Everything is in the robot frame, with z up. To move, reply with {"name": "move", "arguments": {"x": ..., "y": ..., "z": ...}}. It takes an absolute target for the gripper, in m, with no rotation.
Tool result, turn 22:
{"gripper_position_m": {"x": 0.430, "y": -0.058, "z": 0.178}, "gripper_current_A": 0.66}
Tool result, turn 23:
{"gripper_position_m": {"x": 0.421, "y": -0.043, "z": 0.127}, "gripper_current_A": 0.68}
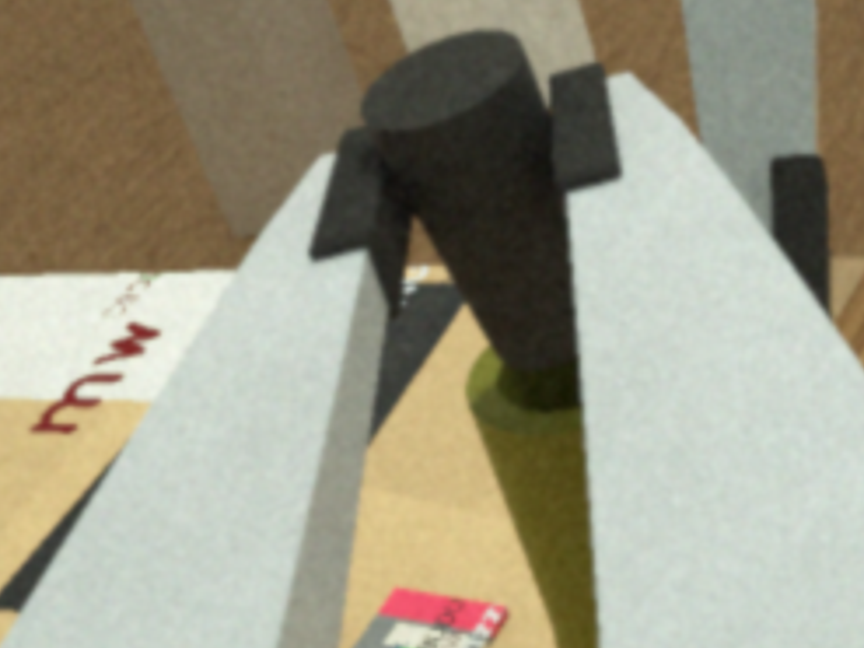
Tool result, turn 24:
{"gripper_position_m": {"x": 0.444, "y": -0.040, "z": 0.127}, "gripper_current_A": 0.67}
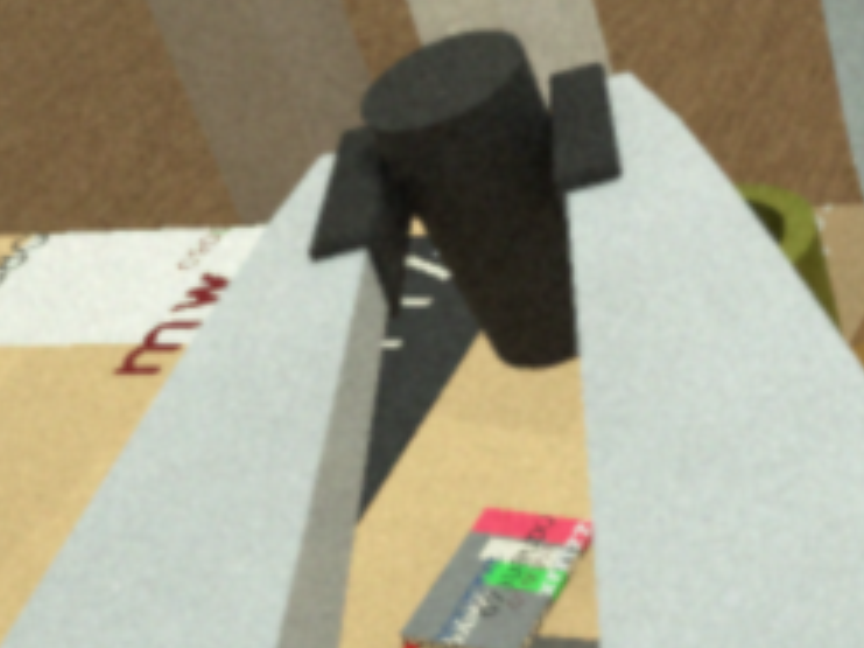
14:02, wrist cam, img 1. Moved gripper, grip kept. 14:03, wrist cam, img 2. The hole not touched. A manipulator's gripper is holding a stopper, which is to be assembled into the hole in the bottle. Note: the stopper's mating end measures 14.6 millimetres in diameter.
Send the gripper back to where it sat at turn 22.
{"name": "move", "arguments": {"x": 0.430, "y": -0.058, "z": 0.178}}
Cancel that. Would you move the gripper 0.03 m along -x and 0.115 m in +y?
{"name": "move", "arguments": {"x": 0.414, "y": 0.075, "z": 0.127}}
